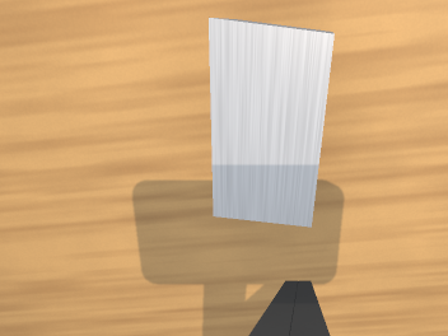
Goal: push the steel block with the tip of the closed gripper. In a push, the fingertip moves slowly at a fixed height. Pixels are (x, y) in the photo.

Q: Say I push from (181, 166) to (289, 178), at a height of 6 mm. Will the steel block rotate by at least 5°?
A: Yes
